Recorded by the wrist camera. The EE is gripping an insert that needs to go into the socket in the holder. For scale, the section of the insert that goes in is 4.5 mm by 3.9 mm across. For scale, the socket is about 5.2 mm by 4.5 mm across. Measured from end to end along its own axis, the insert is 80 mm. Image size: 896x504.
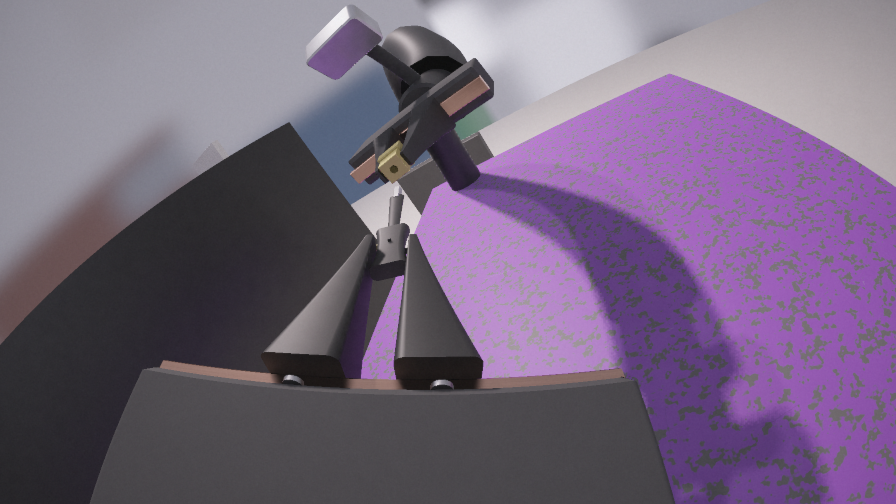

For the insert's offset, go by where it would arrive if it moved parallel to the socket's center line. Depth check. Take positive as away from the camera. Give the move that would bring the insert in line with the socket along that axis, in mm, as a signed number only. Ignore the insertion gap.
-3.5
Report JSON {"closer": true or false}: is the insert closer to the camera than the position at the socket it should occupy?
{"closer": false}
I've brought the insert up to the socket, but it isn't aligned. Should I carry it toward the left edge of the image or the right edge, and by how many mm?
The left edge, 4.6 mm
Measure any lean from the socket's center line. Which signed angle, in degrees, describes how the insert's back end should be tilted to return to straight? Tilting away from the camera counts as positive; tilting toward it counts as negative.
+2.3°
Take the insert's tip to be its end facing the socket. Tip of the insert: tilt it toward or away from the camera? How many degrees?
Toward, 2.3°
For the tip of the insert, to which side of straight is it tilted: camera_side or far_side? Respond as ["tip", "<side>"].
["tip", "far_side"]
